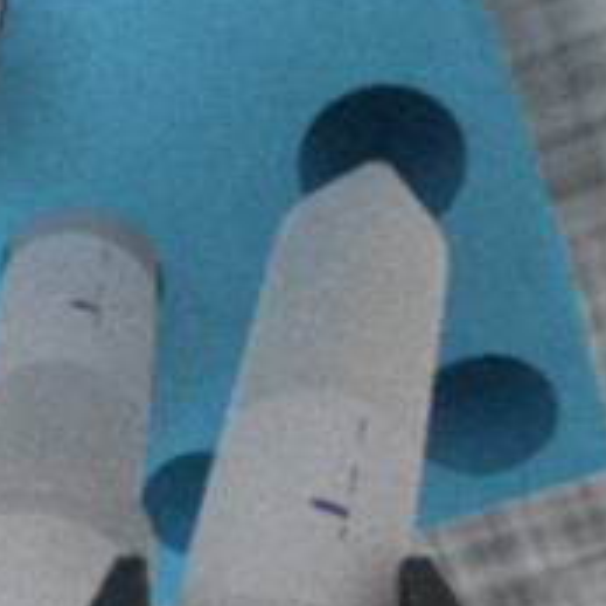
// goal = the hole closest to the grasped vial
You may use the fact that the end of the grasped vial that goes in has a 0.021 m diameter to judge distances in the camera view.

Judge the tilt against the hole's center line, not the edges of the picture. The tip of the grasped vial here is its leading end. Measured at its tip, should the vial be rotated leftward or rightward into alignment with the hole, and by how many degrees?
Leftward, 9°
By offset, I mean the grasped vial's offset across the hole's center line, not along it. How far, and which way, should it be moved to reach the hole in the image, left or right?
1.0 mm right
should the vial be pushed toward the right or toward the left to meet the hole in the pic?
toward the right
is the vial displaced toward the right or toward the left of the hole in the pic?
toward the left
